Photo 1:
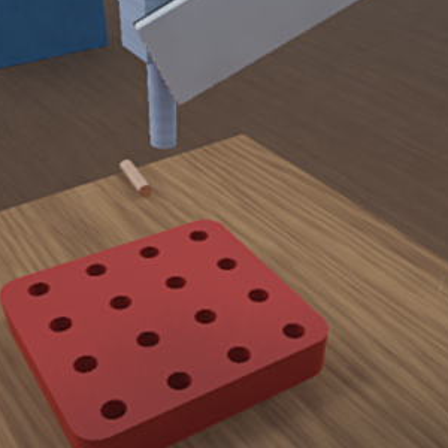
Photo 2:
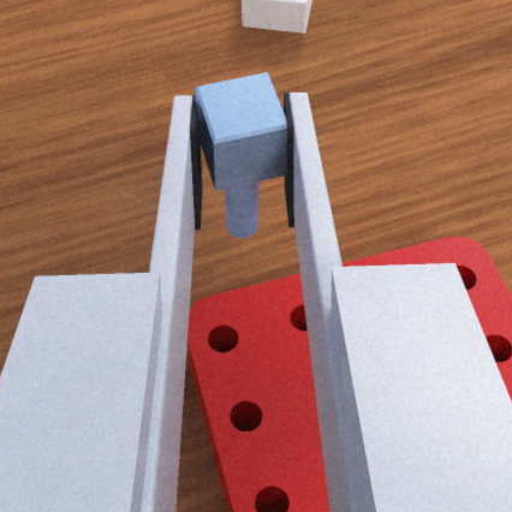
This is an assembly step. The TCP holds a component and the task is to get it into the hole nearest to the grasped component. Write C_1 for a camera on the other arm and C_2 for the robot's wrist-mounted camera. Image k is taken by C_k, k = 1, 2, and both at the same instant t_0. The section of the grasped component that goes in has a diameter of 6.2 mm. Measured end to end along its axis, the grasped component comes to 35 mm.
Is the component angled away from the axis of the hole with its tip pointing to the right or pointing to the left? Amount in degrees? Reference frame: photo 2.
1° left
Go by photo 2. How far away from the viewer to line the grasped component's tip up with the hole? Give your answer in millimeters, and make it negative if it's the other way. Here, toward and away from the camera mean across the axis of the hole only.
1
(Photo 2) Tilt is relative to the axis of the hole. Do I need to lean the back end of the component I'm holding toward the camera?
No.
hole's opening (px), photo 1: (179, 380)
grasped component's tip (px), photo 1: (163, 142)
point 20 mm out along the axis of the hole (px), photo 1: (175, 337)
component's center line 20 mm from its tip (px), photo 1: (160, 57)
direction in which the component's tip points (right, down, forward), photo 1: [-0.06, 0.75, 0.66]
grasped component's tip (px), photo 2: (242, 224)
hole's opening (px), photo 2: (246, 416)
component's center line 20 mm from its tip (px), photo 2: (241, 160)
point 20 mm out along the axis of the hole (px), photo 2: (244, 379)
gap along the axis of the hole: 84 mm
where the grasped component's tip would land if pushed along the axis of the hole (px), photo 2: (248, 419)
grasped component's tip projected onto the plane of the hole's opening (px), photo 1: (181, 379)
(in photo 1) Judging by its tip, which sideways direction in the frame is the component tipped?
Left
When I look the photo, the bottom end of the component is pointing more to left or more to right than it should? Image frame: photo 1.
left
